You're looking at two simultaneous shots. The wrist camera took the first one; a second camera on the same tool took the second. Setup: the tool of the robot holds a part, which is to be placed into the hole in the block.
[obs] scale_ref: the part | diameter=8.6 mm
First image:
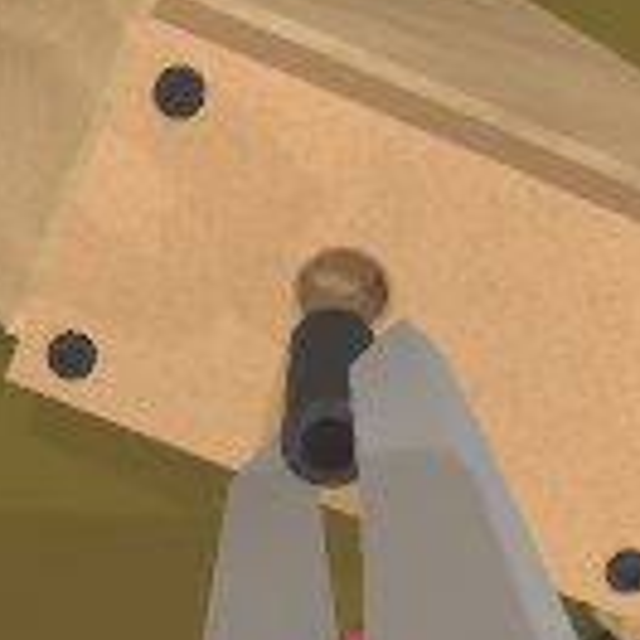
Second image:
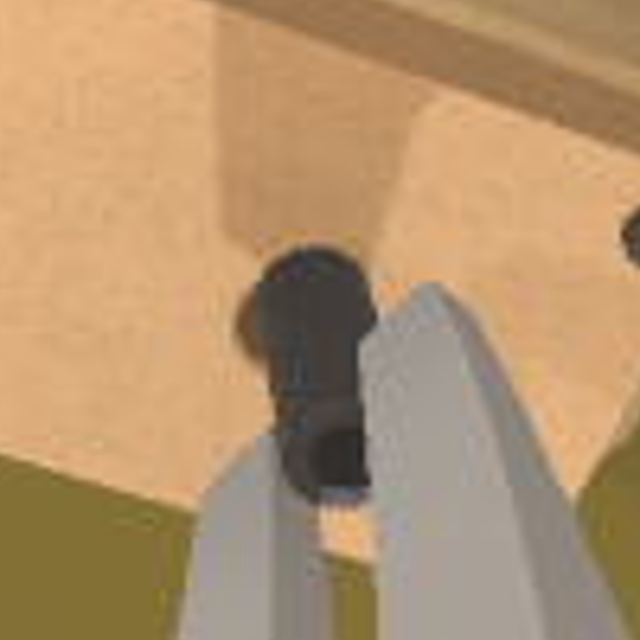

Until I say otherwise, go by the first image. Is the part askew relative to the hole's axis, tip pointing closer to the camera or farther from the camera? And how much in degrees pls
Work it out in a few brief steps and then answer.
If it were straight, the part would be seen about 23° from end-on
It's seen about 23° from end-on
Its back end leans 23 - 23 = 0°
=> 0°
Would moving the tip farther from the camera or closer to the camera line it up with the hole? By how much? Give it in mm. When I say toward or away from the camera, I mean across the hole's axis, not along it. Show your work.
The first image: tip at x=333, y=347, hole at x=342, y=295
The second image: tip at x=313, y=297, hole at x=297, y=327
Let g be the gap along the axis, d the offset away from the first image's camera, and s the offset to the right in the first image
s ≈ -0.8 mm
In the first image it looks 5.1 mm out along the axis: 0.37 g + 0.93 d + 0.01 s = 5.1
In the second image it looks -1.9 mm out along the axis: 0.52 g - 0.84 d - 0.16 s = -1.9
Solving: g = 3.0 mm, d = 4.3 mm
=> closer, 4.3 mm
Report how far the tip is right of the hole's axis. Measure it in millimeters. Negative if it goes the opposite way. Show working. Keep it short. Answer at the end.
Tip at x=333, y=347, hole at x=342, y=295
Gap along the axis ≈ 3.0 mm
Pushed straight in, it lands at x=333, y=335
Its miss has a component of 7.9 px left
Scale that way ≈ 10.11 px/mm
Offset = 7.9 / 10.11 = 0.8 mm
=> -0.8
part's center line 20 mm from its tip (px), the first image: x=330, y=438
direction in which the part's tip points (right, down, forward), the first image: [0.05, -0.32, 0.95]
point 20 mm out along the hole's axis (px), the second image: x=326, y=475
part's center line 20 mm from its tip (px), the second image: x=345, y=447
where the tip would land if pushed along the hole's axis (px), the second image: x=308, y=277
